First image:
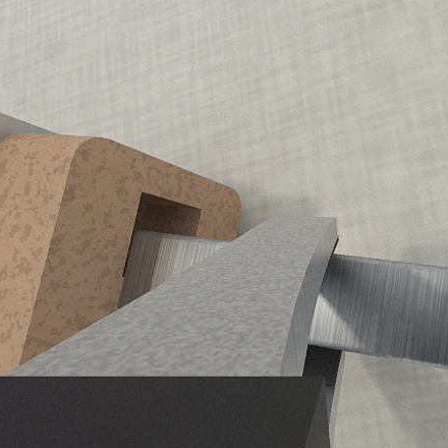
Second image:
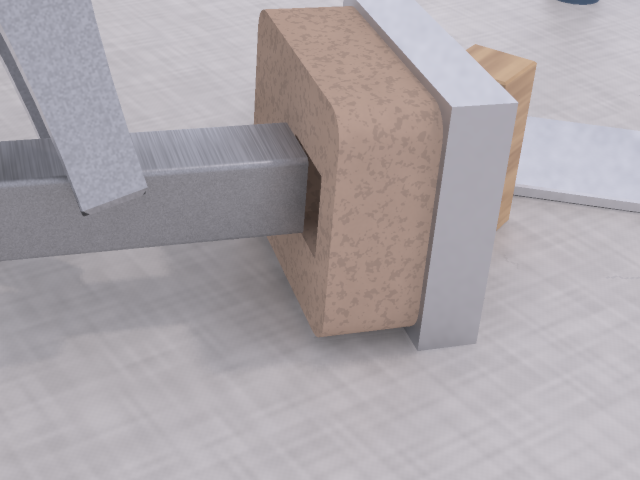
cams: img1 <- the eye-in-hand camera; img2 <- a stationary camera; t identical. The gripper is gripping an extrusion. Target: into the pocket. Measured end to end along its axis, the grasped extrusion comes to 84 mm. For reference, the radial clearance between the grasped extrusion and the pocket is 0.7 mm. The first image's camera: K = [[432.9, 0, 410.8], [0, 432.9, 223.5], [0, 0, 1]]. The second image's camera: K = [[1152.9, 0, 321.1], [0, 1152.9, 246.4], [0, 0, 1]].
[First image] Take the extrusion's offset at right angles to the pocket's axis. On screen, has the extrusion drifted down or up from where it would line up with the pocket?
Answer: Down
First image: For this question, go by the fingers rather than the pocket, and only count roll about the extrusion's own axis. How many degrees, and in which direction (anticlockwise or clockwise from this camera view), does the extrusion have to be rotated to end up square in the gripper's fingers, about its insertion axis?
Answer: 30.1°, anticlockwise
